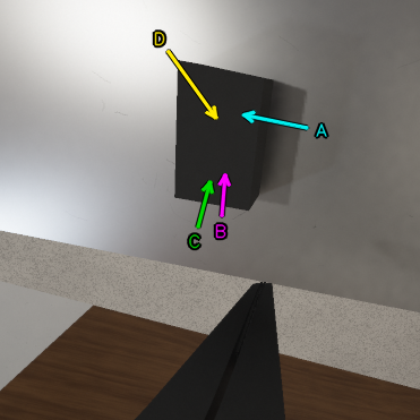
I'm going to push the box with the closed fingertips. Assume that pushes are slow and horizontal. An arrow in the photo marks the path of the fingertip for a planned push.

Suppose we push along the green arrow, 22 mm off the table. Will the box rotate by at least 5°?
No.

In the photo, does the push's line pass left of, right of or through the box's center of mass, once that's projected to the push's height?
Through it

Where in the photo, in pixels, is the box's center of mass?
(224, 137)

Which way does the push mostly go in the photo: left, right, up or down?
up
